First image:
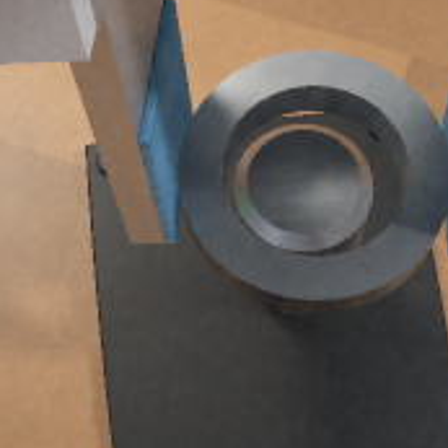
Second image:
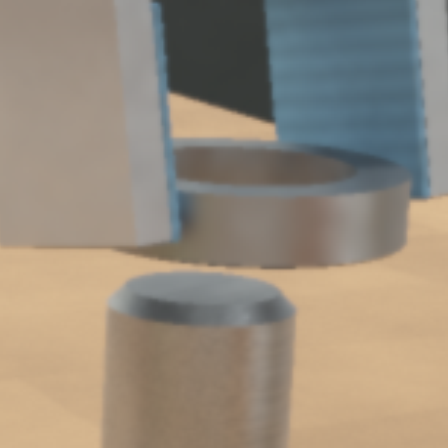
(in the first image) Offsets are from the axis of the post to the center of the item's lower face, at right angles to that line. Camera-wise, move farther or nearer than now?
Farther

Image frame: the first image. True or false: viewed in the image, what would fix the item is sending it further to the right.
False

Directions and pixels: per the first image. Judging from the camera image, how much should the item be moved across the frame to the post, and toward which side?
1 mm toward the left
